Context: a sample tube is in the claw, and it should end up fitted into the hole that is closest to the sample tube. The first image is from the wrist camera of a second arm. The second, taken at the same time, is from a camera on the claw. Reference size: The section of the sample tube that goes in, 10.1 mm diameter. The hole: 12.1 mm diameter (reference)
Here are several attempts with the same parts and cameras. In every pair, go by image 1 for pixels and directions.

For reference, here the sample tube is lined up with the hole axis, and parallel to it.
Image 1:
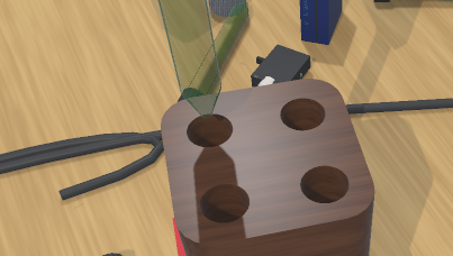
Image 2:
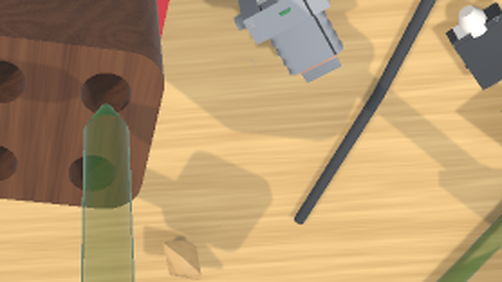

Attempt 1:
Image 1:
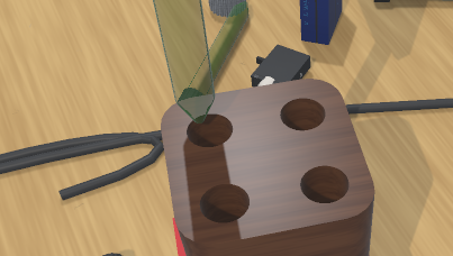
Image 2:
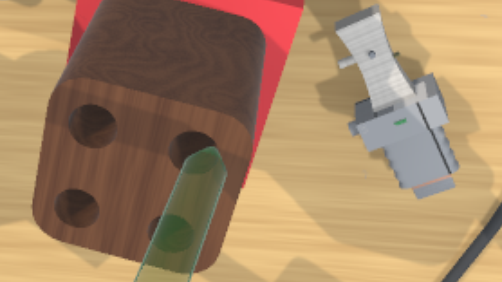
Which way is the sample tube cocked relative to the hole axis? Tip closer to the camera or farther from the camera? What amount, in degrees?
farther, 5°
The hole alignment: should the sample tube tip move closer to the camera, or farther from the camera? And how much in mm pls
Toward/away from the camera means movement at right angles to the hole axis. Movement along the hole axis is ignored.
closer, 4 mm
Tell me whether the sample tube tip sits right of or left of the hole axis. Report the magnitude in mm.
left, 2 mm
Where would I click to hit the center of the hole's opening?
(209, 130)
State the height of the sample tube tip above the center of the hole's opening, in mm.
0 mm

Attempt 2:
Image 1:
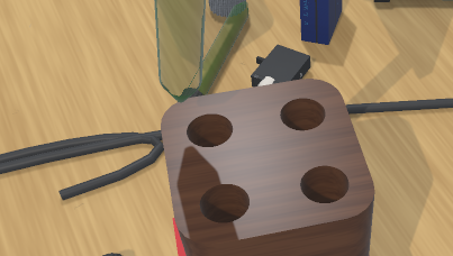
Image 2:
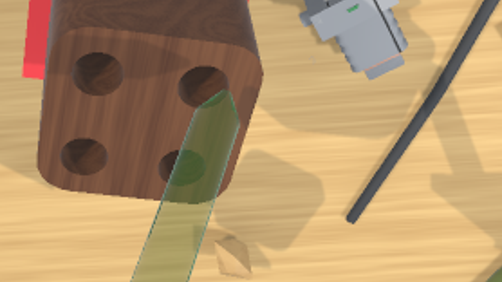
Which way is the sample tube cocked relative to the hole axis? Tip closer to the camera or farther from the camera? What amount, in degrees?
farther, 17°
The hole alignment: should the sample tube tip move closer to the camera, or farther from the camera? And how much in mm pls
closer, 3 mm
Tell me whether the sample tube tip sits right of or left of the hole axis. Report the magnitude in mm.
left, 5 mm
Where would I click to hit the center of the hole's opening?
(209, 130)
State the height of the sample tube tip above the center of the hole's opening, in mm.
10 mm
